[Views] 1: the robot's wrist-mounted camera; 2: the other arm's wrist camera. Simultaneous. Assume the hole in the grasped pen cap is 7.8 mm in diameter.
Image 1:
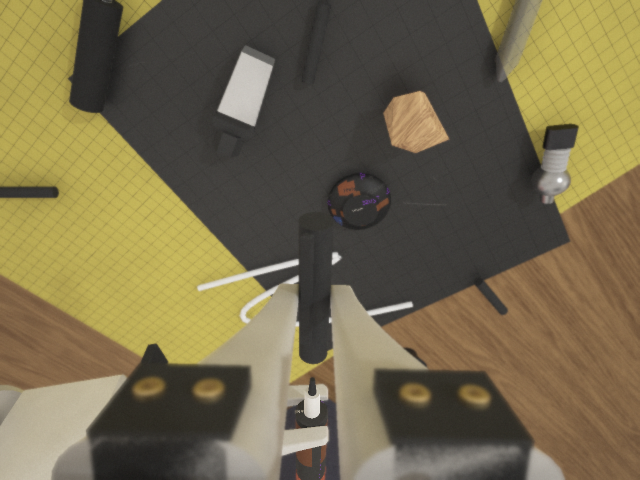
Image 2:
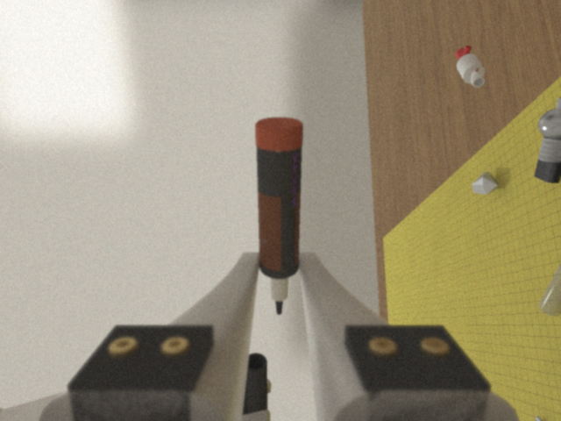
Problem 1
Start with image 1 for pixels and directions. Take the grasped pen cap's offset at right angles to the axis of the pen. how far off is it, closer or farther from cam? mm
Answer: closer, 10 mm
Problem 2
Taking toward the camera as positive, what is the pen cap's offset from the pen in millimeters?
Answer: 10 mm
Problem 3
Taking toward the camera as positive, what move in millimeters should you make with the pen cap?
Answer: -10 mm
